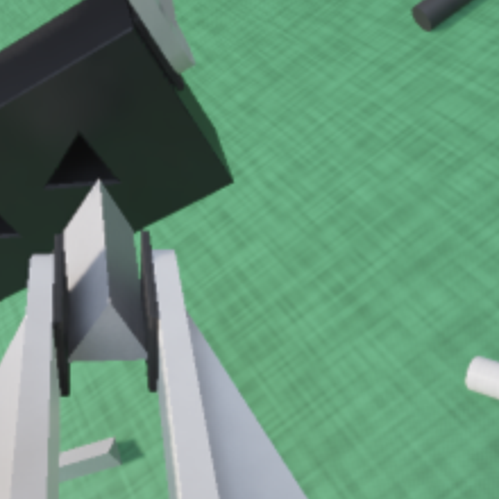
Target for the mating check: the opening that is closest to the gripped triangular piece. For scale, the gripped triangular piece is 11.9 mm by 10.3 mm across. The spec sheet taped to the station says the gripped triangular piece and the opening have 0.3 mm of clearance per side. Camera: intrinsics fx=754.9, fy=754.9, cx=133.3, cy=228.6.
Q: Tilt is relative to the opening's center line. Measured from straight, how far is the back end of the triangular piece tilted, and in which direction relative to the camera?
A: 10°, toward the camera
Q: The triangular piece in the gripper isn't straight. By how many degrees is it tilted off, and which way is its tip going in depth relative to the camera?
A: 10°, tip away from the camera
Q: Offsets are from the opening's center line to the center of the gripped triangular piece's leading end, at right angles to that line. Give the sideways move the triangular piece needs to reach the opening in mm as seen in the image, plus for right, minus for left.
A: -2 mm
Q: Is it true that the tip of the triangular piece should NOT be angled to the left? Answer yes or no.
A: no
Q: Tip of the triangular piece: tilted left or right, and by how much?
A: Right by 2°
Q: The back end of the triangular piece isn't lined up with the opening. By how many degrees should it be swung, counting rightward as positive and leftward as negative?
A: +2°
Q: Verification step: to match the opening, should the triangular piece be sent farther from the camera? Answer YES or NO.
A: NO
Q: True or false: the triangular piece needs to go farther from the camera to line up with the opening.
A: False
